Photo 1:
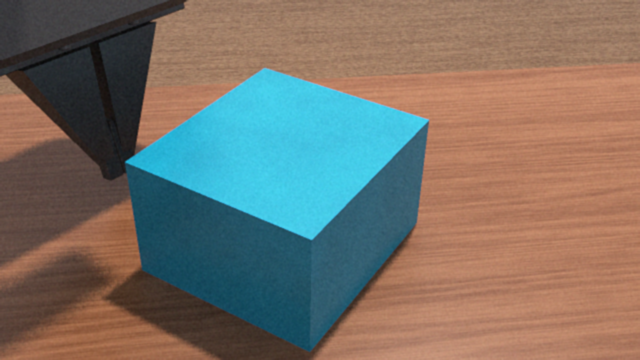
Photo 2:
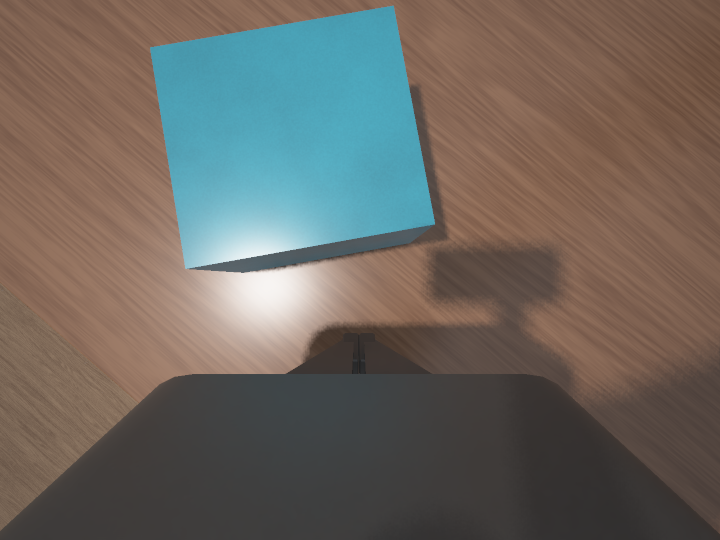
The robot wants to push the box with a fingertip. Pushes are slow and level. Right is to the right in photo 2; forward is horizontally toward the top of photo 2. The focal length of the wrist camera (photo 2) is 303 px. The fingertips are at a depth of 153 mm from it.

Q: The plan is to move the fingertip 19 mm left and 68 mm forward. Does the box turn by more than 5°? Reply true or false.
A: false

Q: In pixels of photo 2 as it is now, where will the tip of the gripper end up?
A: (322, 205)
